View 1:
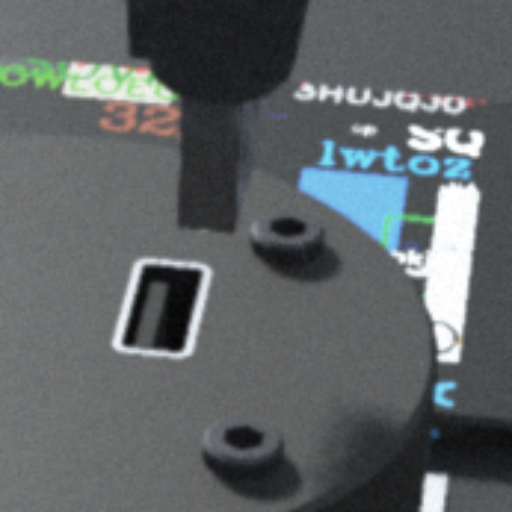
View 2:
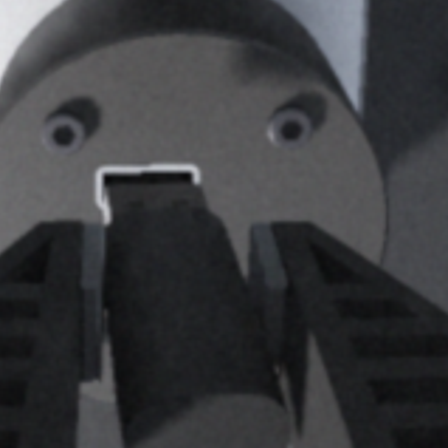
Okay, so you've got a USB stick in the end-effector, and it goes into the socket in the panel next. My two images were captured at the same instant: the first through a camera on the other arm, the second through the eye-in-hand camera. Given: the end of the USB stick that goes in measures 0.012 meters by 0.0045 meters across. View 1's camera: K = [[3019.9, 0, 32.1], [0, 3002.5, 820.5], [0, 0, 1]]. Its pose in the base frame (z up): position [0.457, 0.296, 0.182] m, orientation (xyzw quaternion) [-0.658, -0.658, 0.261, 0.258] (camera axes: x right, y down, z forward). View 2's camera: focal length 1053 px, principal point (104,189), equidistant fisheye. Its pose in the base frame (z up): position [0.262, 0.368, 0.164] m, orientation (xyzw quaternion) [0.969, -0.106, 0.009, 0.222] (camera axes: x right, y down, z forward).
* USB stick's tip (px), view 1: (218,187)
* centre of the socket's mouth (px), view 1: (162,307)
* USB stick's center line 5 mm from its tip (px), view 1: (220,131)
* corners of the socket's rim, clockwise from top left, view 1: (142,262), (204,269), (183,354), (119,347)
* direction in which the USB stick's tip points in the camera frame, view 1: [0.00, 0.69, 0.73]
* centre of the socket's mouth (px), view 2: (147,187)
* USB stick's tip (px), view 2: (152,199)
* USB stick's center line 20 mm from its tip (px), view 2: (171,281)
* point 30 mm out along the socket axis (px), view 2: (153,304)
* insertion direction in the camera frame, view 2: [0.01, -0.43, 0.90]
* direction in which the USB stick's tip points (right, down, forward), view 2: [-0.06, -0.43, 0.90]
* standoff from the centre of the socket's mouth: 11.6 mm
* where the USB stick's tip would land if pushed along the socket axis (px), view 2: (150,161)
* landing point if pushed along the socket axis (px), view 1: (210,315)

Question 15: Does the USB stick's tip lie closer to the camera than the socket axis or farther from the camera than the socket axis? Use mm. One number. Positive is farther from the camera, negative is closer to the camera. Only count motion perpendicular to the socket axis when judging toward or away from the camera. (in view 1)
-0.8

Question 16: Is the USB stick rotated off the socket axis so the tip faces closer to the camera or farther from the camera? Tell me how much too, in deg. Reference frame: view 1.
4° farther

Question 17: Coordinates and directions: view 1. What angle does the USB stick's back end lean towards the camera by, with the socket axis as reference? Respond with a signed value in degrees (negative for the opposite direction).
4

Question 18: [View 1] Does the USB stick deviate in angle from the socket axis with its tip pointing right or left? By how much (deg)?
0°

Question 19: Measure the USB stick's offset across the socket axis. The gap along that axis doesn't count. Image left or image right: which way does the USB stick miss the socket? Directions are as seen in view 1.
Image right
